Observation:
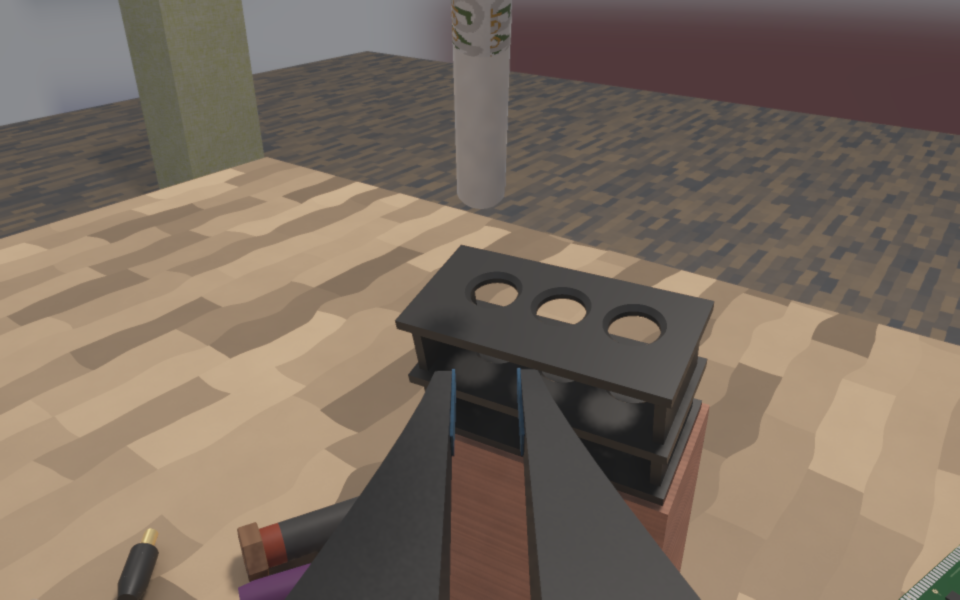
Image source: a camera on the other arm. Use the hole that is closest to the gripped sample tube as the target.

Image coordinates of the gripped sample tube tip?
[481, 194]

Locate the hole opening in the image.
[493, 289]

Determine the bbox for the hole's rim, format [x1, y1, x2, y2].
[469, 274, 517, 304]

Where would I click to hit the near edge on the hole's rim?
[495, 304]

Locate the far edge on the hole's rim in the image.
[491, 274]

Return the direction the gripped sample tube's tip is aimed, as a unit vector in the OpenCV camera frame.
[0.00, 0.65, 0.76]

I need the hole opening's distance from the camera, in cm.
21.2 cm

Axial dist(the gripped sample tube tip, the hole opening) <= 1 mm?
No

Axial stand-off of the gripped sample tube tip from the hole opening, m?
0.0312 m

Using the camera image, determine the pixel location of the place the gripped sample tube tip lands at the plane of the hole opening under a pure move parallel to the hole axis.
[492, 286]

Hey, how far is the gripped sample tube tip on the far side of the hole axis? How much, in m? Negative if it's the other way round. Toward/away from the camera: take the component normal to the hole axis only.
+0.0013

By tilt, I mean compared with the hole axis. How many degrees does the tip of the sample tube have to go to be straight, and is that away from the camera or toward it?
10°, toward the camera

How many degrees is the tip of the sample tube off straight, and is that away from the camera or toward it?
10°, away from the camera

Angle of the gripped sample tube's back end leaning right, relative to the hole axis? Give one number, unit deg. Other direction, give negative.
+6

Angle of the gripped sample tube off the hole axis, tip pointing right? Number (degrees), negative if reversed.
-6
